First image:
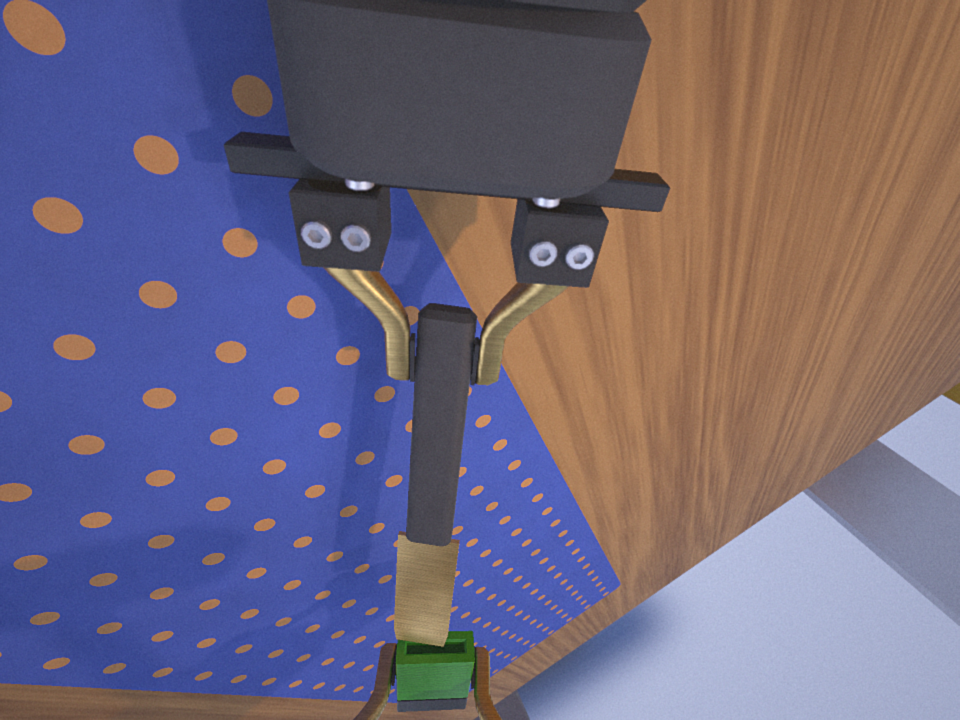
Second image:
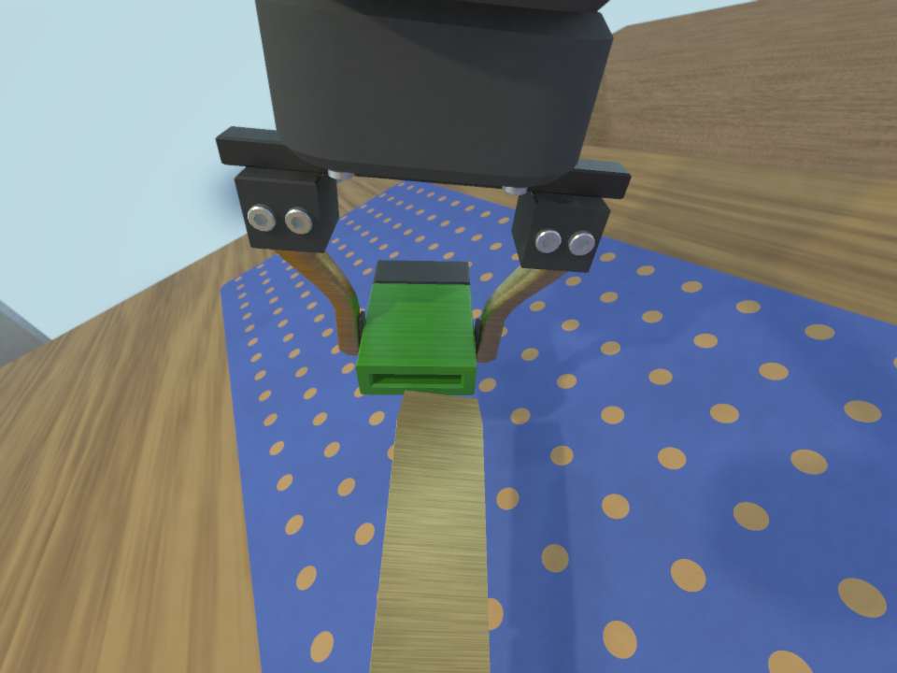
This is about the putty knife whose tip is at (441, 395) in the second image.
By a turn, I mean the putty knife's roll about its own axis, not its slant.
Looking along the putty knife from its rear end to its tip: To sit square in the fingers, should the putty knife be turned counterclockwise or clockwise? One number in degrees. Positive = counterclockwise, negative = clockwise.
+8
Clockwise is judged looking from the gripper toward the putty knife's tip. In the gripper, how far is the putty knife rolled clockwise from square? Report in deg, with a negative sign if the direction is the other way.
+8
